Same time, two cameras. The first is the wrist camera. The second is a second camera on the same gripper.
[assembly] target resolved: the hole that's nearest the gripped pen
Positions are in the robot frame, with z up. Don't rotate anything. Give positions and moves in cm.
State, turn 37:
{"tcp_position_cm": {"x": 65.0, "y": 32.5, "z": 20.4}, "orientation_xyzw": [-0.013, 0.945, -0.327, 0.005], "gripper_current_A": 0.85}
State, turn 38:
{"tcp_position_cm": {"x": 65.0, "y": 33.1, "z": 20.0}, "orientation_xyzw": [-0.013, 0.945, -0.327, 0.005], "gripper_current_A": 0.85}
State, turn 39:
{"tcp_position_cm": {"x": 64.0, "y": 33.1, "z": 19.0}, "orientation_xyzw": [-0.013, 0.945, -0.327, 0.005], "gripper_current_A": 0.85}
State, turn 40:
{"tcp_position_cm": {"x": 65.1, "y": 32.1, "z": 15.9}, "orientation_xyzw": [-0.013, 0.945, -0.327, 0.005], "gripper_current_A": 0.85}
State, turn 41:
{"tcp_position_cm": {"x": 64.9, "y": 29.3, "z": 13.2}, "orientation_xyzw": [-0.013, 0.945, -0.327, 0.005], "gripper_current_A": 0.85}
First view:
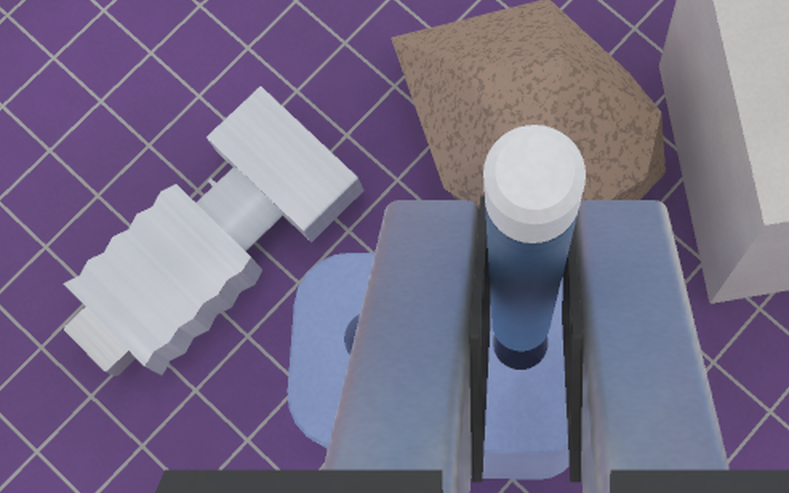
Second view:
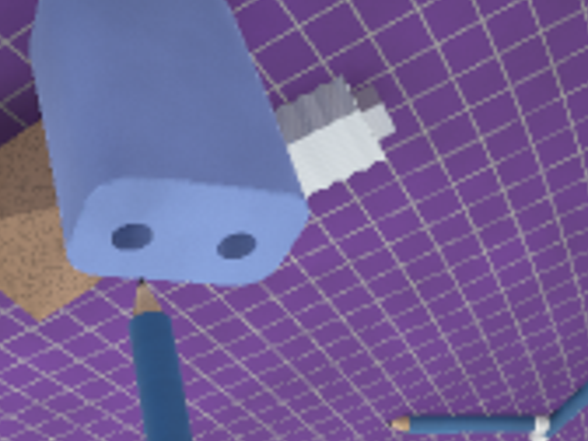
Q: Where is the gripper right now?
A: {"x": 64.9, "y": 29.3, "z": 13.2}

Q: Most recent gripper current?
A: 0.85 A

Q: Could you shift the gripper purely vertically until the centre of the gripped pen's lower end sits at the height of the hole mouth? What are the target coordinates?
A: {"x": 64.9, "y": 29.3, "z": 12.1}
